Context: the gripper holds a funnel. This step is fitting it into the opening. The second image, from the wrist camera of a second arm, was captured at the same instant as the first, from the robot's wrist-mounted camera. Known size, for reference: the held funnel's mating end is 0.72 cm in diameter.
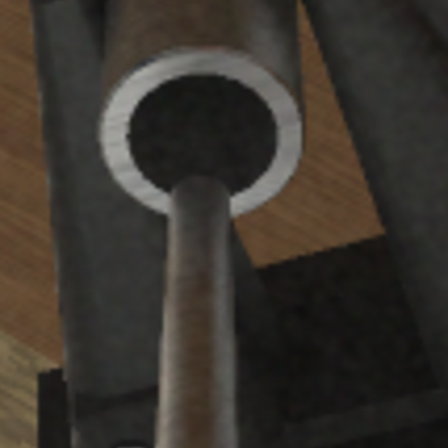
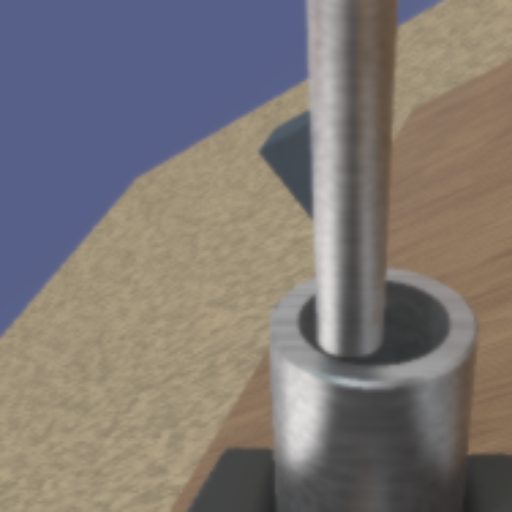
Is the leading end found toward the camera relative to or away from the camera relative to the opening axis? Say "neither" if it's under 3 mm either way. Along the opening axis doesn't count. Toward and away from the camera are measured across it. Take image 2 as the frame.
toward

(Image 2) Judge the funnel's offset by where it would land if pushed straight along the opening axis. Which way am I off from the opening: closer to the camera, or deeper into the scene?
Closer to the camera.
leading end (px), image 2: x=350, y=337
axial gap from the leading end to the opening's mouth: 1.7 mm
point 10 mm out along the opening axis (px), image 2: x=376, y=225
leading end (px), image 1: x=200, y=200
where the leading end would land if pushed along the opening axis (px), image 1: x=200, y=189
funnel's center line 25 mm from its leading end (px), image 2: x=351, y=62

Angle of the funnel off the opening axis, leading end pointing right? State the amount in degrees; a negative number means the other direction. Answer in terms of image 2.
0
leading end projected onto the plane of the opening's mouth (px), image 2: x=350, y=353
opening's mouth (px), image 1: x=202, y=139
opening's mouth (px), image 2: x=374, y=320
